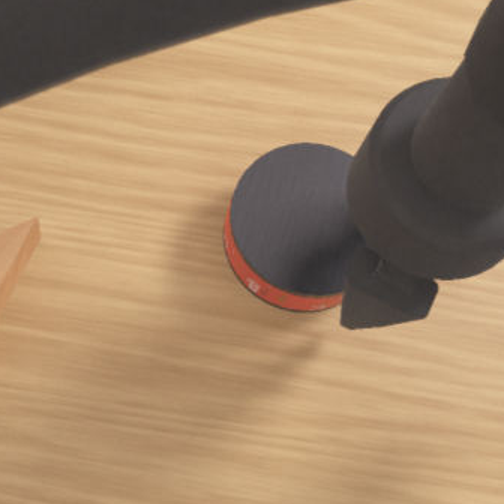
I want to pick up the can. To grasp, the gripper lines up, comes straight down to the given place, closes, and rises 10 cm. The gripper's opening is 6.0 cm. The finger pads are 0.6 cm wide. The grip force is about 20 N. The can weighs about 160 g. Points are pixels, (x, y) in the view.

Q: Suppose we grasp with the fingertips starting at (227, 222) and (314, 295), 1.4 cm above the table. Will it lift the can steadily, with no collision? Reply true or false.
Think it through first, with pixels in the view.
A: Way in: a finger hits the can at (230, 209).
Answer: false
